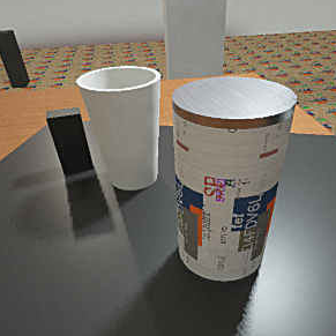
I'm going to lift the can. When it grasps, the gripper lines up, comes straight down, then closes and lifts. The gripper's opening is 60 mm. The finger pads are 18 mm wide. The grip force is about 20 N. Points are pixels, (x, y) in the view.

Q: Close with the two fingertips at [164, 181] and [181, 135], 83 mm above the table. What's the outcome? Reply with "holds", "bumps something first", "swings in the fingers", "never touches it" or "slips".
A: slips
